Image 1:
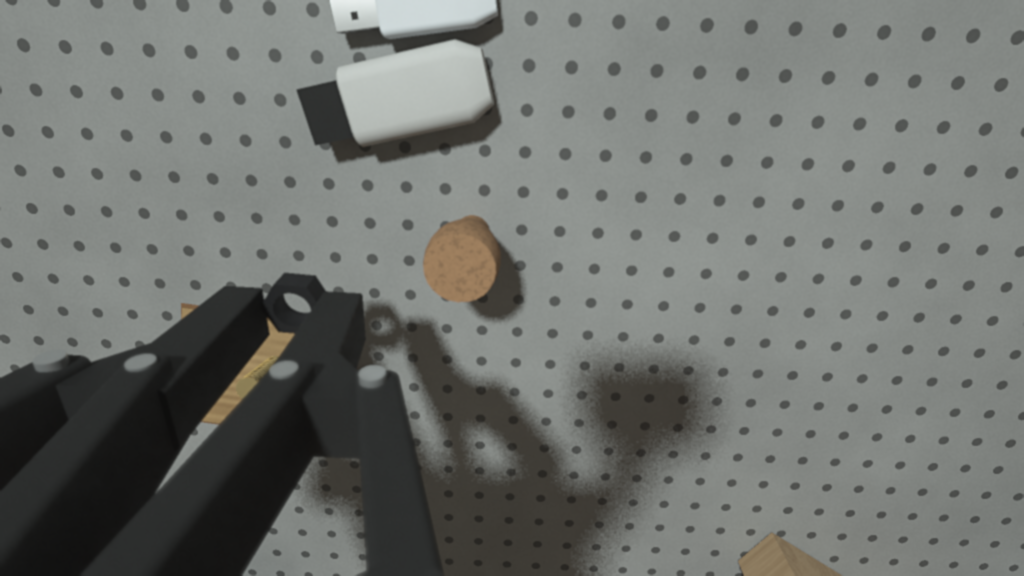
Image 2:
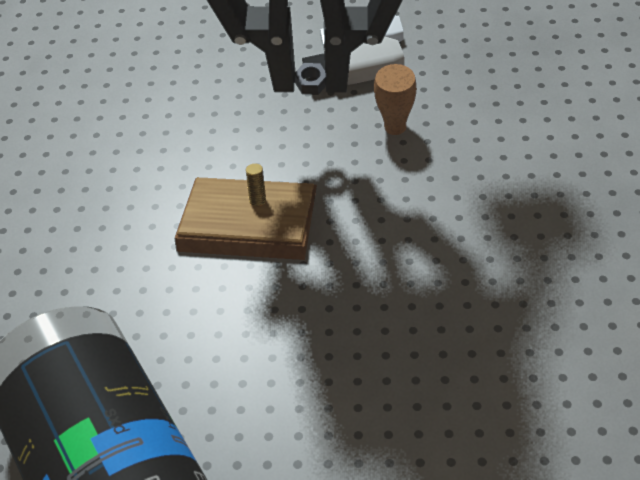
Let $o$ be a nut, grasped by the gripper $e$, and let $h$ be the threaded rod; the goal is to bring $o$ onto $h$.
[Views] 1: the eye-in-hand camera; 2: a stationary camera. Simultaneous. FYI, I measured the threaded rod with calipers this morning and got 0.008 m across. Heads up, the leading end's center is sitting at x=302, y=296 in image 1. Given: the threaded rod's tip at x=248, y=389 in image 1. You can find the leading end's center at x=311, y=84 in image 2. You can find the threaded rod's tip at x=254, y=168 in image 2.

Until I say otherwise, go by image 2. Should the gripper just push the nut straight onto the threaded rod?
No. Swing the nut's back end 14 degrees away from the camera, pivoting on its leading end. Shift the nut 0.028 m left and 0.031 m towards the camera. Then push it straight on.
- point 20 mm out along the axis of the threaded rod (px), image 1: x=210, y=420
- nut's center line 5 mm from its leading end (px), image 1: x=294, y=306
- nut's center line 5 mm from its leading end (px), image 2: x=310, y=76
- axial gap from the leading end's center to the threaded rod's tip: 0.021 m
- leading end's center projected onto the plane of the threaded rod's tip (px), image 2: x=313, y=121
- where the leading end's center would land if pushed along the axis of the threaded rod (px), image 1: x=330, y=280
